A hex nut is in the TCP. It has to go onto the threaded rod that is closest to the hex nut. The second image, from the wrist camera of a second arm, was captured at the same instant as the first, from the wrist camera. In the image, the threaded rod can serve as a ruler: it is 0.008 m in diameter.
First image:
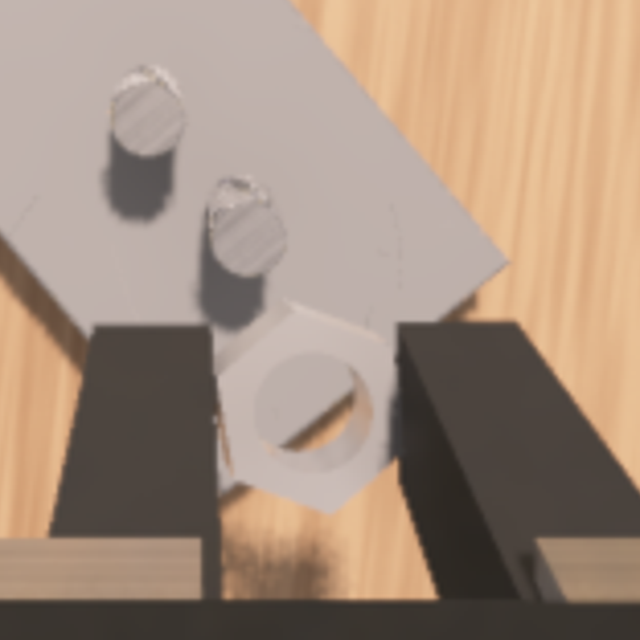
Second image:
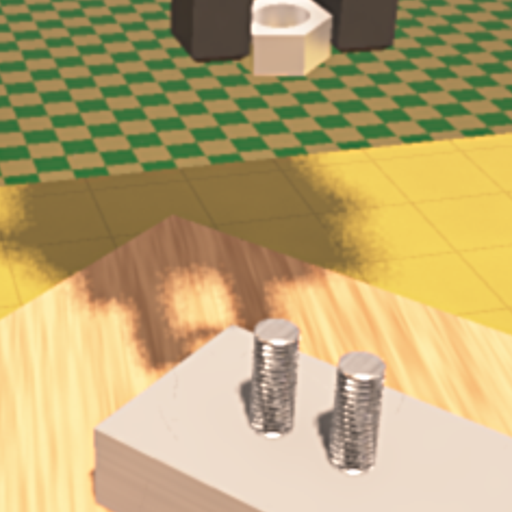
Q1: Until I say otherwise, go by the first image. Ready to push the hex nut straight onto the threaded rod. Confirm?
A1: Not yet. Swing the hex nut's rear end 4° left and 5° toward the bottom of the picture, pivoting on its leading end. Shift the hex nut 1 mm left and 3 mm toward the top of the picture. Then push it straight on.
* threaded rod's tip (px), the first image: (248, 240)
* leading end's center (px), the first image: (298, 394)
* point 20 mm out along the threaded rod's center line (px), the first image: (260, 281)
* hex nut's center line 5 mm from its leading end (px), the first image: (309, 407)
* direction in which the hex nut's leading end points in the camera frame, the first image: [-0.03, 0.06, 1.00]
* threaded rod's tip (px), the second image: (277, 329)
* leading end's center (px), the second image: (280, 57)
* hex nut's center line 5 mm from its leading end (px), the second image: (281, 26)
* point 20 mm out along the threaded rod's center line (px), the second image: (284, 225)
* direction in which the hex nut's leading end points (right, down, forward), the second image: [0.06, 0.81, 0.59]
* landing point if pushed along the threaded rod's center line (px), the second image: (265, 321)
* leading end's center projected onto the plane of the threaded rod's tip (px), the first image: (260, 267)
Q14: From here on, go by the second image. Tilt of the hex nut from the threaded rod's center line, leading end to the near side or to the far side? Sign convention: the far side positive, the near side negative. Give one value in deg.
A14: 6
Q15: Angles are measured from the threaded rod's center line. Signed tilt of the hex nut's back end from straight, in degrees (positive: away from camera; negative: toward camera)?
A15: -6°
